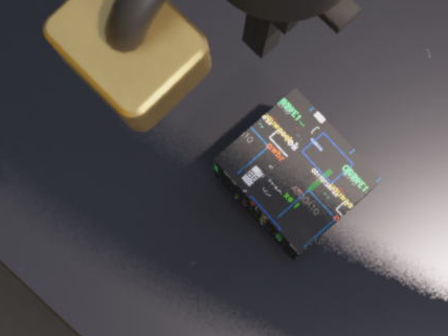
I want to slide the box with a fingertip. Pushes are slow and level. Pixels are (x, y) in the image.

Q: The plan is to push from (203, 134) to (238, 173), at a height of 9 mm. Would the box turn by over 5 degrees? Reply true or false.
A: true
